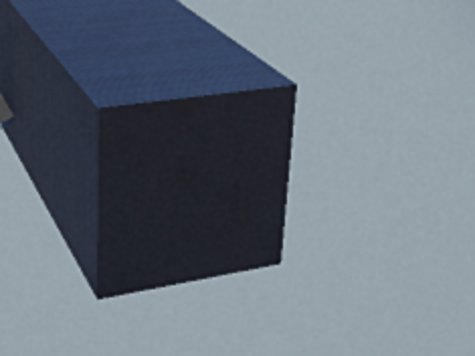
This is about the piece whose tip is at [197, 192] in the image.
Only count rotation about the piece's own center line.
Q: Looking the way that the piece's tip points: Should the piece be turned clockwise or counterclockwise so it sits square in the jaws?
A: Clockwise
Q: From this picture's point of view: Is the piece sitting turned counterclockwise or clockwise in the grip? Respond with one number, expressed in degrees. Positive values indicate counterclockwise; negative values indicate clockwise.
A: -21
